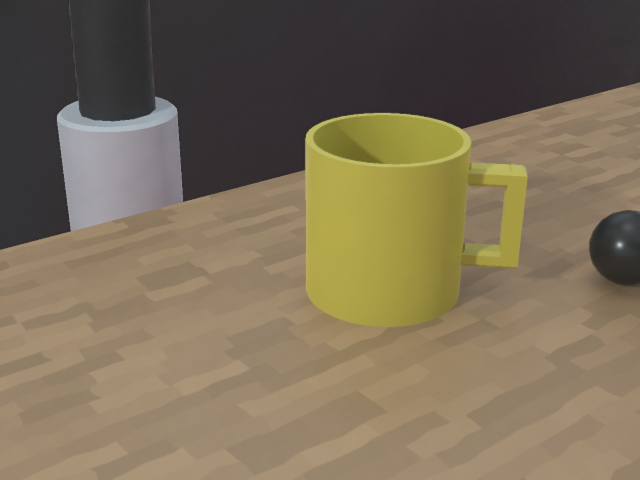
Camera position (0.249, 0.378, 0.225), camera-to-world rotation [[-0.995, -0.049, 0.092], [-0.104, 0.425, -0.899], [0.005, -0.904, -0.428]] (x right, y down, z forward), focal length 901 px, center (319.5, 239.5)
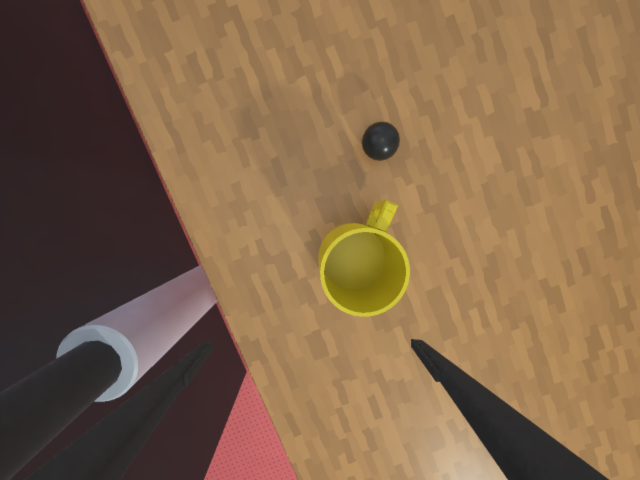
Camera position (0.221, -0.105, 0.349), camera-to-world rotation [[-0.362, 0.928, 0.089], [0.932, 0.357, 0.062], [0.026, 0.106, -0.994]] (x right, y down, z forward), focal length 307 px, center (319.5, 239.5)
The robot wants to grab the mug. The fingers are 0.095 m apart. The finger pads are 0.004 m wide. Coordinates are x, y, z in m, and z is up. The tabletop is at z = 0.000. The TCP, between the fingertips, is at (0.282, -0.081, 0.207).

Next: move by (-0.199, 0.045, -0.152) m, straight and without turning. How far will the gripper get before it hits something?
All the way
